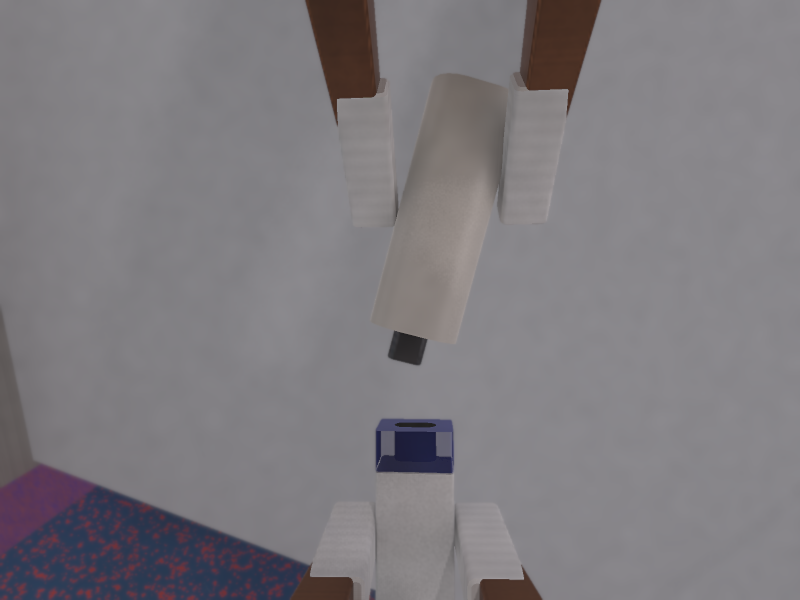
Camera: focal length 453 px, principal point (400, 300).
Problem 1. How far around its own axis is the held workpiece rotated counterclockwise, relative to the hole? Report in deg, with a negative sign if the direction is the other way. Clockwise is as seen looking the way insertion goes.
8.3
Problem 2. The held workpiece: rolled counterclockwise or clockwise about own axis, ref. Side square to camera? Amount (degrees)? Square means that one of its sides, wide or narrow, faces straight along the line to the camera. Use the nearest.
6.3 degrees counterclockwise
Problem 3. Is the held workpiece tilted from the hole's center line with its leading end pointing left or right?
Left
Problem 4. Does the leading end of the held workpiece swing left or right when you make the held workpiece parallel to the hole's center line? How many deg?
15.0 degrees right
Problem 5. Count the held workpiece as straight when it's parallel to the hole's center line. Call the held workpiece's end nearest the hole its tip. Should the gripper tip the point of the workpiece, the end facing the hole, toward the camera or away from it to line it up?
Toward the camera
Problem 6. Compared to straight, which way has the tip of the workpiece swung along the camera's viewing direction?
Away from the camera
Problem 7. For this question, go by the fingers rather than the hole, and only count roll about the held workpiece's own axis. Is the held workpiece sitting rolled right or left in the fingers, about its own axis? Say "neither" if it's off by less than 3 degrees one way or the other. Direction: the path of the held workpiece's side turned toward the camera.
Right
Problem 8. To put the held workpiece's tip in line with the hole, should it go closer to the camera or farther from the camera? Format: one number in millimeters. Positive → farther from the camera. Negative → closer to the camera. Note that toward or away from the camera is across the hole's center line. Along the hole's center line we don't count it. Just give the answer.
-3.3
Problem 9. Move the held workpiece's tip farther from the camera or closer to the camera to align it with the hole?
Closer
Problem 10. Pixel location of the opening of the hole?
(415, 424)
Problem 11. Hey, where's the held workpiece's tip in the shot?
(404, 361)
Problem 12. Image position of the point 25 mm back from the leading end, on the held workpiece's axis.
(433, 248)
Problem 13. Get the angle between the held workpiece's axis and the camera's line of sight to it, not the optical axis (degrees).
79.8
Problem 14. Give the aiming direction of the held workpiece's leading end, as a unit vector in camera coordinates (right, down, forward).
[-0.25, 0.97, 0.05]
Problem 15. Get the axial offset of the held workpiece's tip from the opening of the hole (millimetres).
12.8
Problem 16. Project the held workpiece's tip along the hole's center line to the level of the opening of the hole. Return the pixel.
(404, 421)
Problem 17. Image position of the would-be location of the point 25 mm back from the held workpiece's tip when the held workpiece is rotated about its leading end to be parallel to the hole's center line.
(403, 245)
